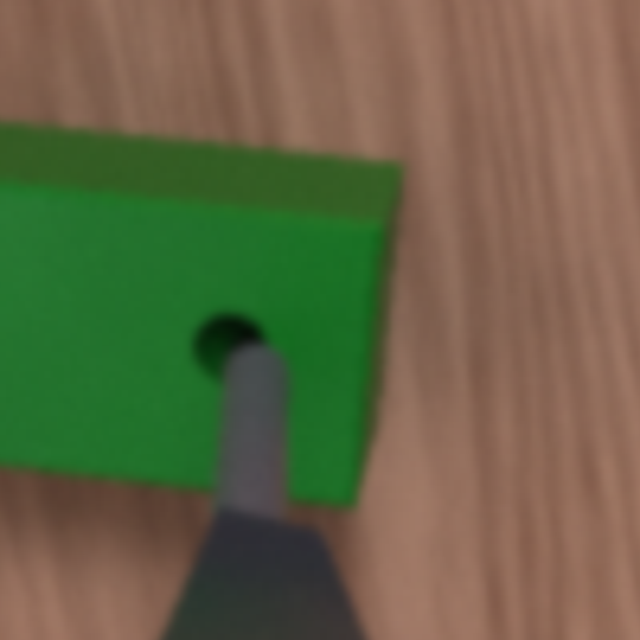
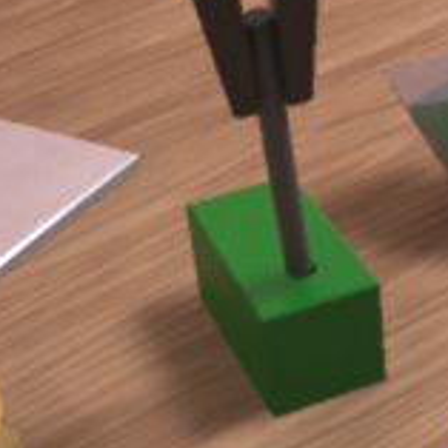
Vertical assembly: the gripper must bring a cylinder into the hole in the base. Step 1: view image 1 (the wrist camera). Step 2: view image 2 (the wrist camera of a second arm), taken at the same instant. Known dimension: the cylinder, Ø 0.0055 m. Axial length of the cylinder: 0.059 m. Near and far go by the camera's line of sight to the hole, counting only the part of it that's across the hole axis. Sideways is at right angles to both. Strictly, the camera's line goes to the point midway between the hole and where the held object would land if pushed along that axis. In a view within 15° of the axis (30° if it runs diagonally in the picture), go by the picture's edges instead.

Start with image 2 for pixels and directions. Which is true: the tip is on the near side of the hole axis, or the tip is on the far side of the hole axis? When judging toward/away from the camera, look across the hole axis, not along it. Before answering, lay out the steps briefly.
Image 2: tip at (298, 266), hole at (300, 268)
Image 1: tip at (257, 375), hole at (230, 348)
Let g be the gap along the axis, d the offset away from image 2's camera, and s the offset to the right in image 2
s ≈ -0.4 mm
In image 2 it looks 0.4 mm out along the axis: 0.82 g + 0.57 d = 0.4
In image 1 it looks 3.0 mm across the axis (right is positive): -1.0 d - 0.05 s = 3.0
Solving: g = 2.6 mm, d = -3.0 mm
Final answer: near side

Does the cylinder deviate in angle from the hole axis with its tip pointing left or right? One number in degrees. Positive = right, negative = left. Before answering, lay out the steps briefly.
Tip at (298, 266)
50 mm back along its center line: (263, 59)
If it were straight, that would be at (276, 38)
The difference has a component of 14.4 px left
At about 5.7 px/mm, that's 14.4 / 5.7 = 2.5 mm
Its back end leans asin(2.5 / 50) = 3° that way, so its tip points right
Final answer: 3

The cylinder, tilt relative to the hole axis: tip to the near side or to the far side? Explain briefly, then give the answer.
Tip at (298, 266)
50 mm back along its center line: (263, 59)
If it were straight, that would be at (276, 38)
The difference has a component of 16.4 px to the near side
At about 2.45 px/mm, that's 16.4 / 2.45 = 6.7 mm
Its back end leans asin(6.7 / 50) = 8° that way, so its tip points to the far side
Final answer: far side
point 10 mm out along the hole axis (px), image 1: (213, 382)
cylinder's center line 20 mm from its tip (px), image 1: (251, 475)
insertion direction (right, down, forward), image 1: [0.10, -0.34, 0.94]
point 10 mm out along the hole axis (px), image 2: (296, 227)
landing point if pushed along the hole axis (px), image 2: (299, 277)
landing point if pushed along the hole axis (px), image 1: (261, 366)
